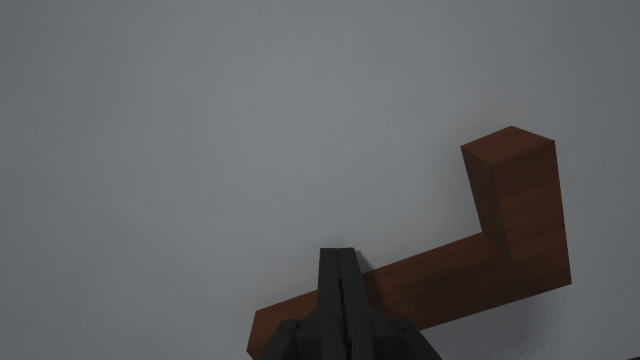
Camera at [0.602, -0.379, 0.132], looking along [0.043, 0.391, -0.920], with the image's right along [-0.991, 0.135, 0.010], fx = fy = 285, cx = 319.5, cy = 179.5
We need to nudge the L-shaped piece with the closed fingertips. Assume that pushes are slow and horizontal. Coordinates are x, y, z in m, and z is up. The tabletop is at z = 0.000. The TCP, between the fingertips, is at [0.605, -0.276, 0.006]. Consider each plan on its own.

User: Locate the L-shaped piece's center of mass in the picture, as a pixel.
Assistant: [418, 276]

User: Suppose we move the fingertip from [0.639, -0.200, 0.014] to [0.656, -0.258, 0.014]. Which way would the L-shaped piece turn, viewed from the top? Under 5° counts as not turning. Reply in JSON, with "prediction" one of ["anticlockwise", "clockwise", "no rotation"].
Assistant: {"prediction": "clockwise"}

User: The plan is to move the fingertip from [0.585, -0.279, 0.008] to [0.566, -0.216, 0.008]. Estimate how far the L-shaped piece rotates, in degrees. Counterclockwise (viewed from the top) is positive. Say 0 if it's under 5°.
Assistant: 29

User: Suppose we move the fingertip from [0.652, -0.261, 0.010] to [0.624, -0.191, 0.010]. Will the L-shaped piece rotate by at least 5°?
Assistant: Yes.

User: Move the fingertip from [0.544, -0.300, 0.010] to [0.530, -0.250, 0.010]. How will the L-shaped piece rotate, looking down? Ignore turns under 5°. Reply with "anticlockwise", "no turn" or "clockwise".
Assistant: clockwise

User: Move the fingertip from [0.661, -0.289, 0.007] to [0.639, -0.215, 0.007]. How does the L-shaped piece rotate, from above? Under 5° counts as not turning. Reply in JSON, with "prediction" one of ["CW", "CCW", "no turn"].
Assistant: {"prediction": "CCW"}

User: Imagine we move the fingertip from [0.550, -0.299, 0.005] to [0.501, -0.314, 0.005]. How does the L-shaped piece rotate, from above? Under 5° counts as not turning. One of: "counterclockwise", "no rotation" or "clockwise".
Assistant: clockwise

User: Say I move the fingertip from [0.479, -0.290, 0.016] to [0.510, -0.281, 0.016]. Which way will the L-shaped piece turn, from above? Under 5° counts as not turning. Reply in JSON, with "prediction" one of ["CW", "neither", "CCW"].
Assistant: {"prediction": "neither"}

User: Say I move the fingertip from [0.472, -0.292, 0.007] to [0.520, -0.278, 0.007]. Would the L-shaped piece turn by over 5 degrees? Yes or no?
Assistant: No

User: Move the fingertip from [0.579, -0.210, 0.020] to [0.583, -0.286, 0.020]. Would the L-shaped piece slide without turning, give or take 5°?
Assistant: No

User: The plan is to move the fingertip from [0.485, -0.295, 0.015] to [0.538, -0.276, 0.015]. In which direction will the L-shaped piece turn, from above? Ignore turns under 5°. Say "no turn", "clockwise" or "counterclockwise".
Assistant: no turn

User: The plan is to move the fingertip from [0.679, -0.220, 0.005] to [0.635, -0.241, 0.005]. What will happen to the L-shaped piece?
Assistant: It slides along with almost no turn.
